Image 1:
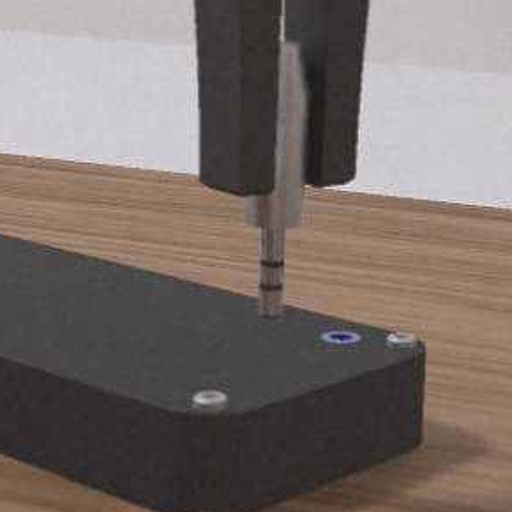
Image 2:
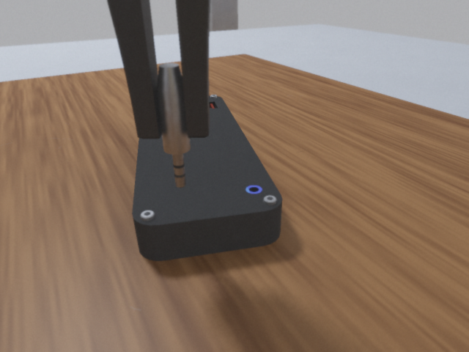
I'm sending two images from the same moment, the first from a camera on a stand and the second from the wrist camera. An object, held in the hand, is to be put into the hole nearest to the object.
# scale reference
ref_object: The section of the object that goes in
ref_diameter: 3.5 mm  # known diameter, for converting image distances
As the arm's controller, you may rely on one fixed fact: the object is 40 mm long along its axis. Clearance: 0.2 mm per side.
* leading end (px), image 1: [269, 316]
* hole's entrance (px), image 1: [340, 337]
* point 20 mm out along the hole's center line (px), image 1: [344, 217]
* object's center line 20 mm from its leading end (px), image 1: [275, 181]
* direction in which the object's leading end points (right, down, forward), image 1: [-0.05, 0.98, 0.19]
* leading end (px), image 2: [181, 186]
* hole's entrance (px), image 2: [253, 189]
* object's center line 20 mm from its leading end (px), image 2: [175, 131]
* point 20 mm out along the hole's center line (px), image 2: [254, 142]
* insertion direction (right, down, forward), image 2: [0.02, 0.88, 0.48]
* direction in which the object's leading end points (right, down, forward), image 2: [0.01, 0.87, 0.50]
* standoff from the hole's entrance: 10.7 mm
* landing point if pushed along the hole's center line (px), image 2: [183, 212]
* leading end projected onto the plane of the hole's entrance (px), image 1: [268, 386]

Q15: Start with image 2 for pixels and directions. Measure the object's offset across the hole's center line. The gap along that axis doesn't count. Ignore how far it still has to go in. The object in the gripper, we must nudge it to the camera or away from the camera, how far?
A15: Away from the camera, 13.4 mm.

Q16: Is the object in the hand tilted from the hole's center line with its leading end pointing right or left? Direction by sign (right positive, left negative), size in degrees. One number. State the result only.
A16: -0.3
